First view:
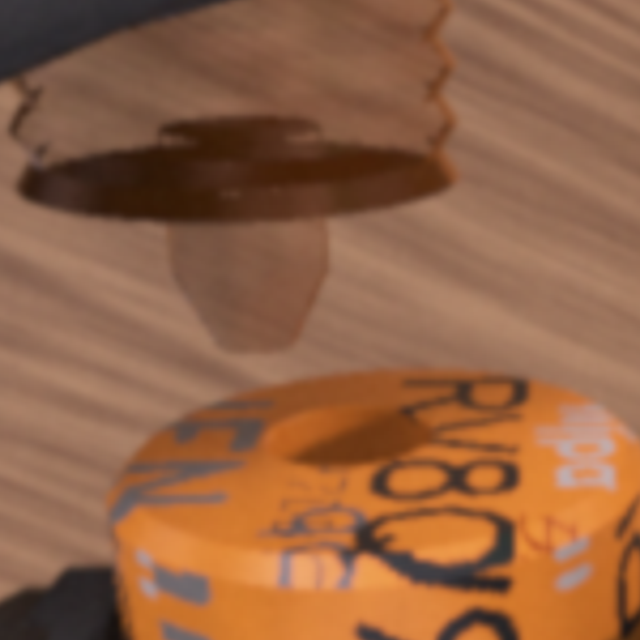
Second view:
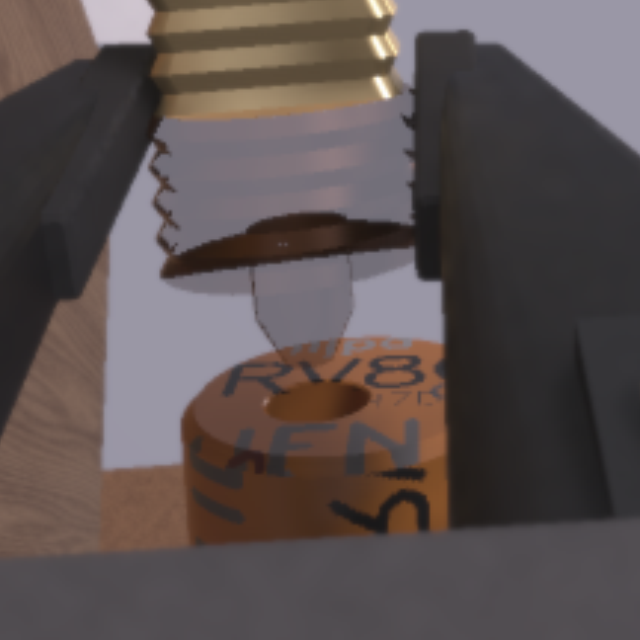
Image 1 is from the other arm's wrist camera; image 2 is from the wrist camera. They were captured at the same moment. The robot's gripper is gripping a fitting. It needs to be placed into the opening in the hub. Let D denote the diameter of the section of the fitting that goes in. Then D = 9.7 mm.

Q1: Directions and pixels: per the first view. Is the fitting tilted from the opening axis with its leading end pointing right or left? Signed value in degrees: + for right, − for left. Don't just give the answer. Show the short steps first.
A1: Leading end at (256, 344)
10 mm back along its center line: (244, 188)
If it were straight, that would be at (239, 190)
The difference has a component of 5.4 px right
At about 16.69 px/mm, that's 5.4 / 16.69 = 0.3 mm
Its rear end leans asin(0.3 / 10) = 2° that way, so its leading end points left
=> -2
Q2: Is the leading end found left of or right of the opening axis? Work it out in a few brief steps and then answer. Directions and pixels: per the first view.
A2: Leading end at (256, 344), opening at (350, 434)
Gap along the axis ≈ 6.4 mm
Pushed straight in, it lands at (267, 437)
Its miss has a component of 83.3 px left
Scale that way ≈ 15.64 px/mm
Offset = 83.3 / 15.64 = 5.3 mm
=> Left
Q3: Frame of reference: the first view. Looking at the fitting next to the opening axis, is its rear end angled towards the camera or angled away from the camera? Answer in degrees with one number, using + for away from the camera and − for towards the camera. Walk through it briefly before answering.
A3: If it were straight, the fitting would be seen about 72° from end-on
It's seen about 74° from end-on
Its rear end leans 74 - 72 = 2° away from the camera, so its leading end points towards the camera
=> 2
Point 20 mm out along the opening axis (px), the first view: (322, 130)
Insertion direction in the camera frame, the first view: [0.00, 0.91, 0.41]
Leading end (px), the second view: (309, 359)
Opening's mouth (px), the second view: (317, 400)
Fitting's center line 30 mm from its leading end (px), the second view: (280, 58)
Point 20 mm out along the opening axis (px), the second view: (307, 211)
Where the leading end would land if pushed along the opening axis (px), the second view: (312, 421)
